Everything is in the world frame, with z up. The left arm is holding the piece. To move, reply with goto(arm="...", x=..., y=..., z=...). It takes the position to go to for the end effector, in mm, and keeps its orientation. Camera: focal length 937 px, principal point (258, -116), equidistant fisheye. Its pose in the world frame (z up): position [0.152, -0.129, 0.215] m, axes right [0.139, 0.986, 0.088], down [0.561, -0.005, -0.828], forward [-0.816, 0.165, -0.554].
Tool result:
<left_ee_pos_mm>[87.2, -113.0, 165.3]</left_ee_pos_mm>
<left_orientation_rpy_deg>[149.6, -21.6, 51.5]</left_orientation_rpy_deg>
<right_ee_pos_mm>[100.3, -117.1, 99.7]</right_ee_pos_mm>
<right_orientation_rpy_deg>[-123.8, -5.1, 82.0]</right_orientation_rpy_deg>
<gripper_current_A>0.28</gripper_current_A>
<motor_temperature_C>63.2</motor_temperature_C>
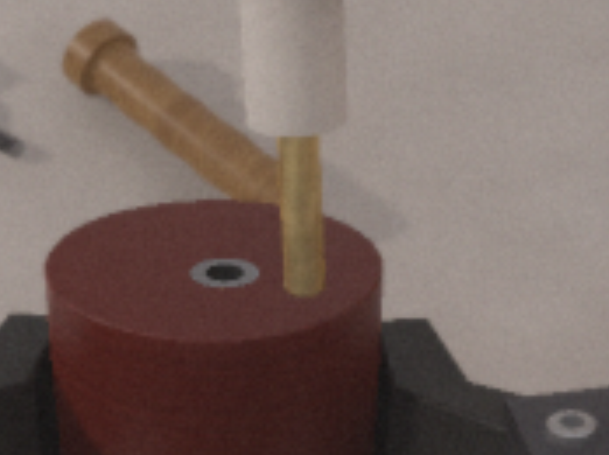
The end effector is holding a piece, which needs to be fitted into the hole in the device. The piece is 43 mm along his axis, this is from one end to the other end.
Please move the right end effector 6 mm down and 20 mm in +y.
goto(arm="right", x=100.3, y=-97.1, z=93.7)
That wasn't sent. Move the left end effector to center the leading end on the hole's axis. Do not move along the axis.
goto(arm="left", x=74.8, y=-119.0, z=157.4)
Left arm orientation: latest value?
[149.6, -21.6, 51.5]
